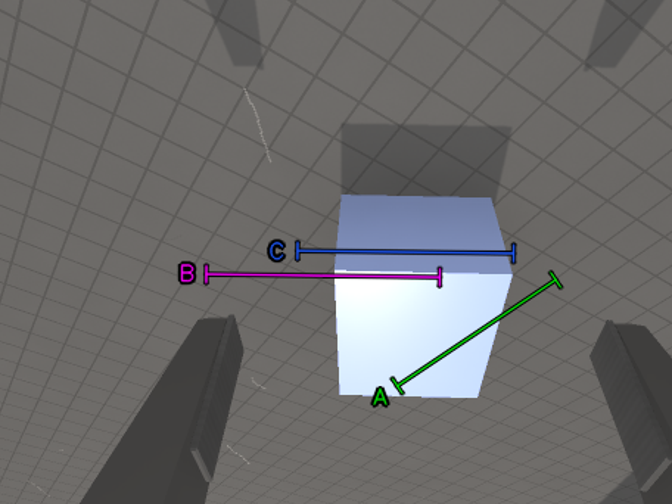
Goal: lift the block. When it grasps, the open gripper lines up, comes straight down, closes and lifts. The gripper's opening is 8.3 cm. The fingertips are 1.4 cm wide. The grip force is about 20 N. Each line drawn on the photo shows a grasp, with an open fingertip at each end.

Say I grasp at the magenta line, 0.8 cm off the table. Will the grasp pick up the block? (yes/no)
no
